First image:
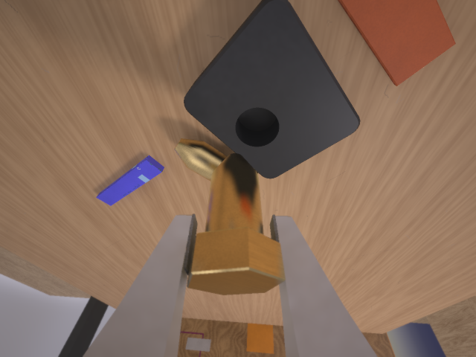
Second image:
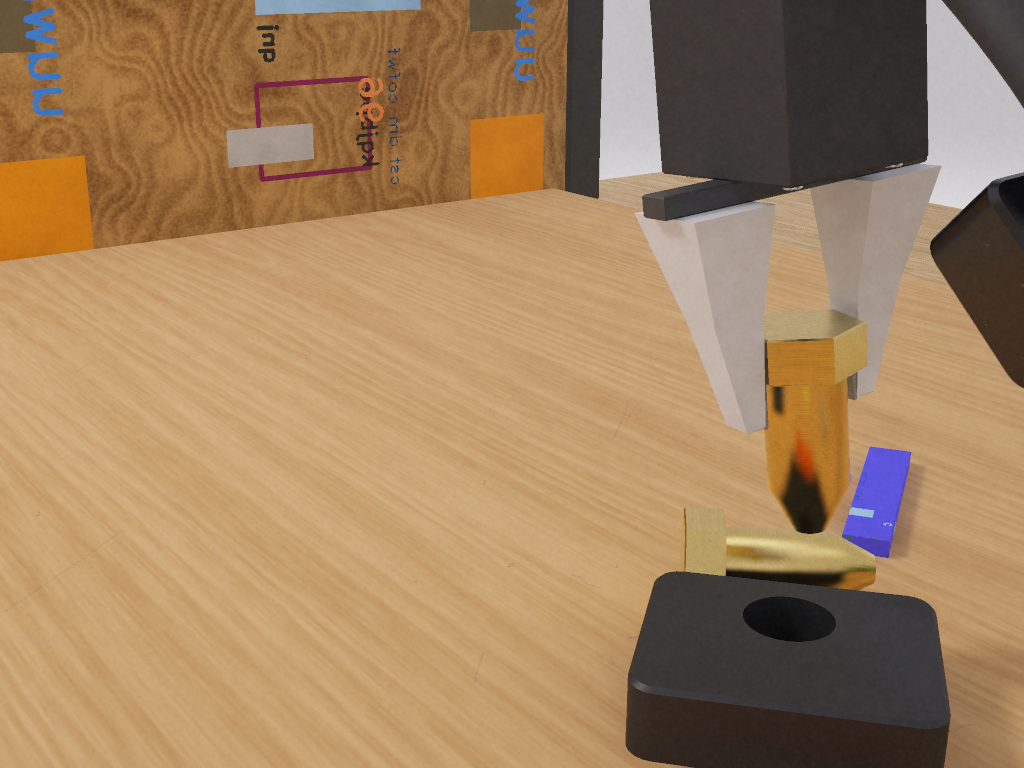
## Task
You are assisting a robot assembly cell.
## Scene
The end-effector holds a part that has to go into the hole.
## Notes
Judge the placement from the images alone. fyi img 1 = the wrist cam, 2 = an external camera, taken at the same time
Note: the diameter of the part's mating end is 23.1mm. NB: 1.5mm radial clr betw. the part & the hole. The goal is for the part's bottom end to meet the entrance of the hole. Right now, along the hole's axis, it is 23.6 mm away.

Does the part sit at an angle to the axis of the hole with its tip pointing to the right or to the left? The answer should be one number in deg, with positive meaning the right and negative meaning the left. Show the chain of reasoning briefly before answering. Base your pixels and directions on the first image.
Tip at (235, 159)
50 mm back along its center line: (234, 253)
If it were straight, that would be at (222, 248)
The difference has a component of 11.4 px to the right
At about 2.78 px/mm, that's 11.4 / 2.78 = 4.1 mm
Its tail end leans asin(4.1 / 50) = 5° that way, so its tip points to the left
So: -5

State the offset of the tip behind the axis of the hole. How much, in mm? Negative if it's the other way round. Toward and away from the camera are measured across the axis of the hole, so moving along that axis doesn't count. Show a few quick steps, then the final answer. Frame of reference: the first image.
The first image: tip at (235, 159), hole at (257, 128)
The second image: tip at (810, 527), hole at (789, 618)
Let g be the gap along the axis, d the offset away from the first image's camera, and s the offset to the right in the first image
s ≈ -10.8 mm
In the first image it looks 16.0 mm out along the axis: 0.5 g + 0.86 d + 0.08 s = 16.0
In the second image it looks 26.3 mm out along the axis: 0.88 g + 0.34 d - 0.33 s = 26.3
Solving: g = 23.6 mm, d = 5.9 mm
So: 5.9

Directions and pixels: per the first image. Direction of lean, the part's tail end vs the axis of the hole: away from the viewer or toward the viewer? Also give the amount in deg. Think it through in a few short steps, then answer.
If it were straight, the part would be seen about 39° from end-on
It's seen about 43° from end-on
Its tail end leans 43 - 39 = 4° away from the viewer, so its tip points toward the viewer
So: 4 deg away

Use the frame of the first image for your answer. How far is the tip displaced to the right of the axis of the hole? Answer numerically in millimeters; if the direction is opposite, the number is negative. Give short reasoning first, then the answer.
Tip at (235, 159), hole at (257, 128)
Gap along the axis ≈ 23.6 mm
Pushed straight in, it lands at (238, 135)
Its miss has a component of 17.9 px to the left
Scale that way ≈ 1.65 px/mm
Offset = 17.9 / 1.65 = 10.8 mm
So: -10.8

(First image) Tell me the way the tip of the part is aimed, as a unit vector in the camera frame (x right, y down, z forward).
[0.00, -0.75, 0.66]

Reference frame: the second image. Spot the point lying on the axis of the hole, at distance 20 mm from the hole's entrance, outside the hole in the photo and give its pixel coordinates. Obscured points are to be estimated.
(794, 554)

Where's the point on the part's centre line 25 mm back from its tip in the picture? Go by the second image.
(806, 445)

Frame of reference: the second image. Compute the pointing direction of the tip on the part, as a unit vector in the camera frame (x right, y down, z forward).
[0.11, 0.95, 0.30]

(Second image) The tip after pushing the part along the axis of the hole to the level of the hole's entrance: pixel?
(804, 600)
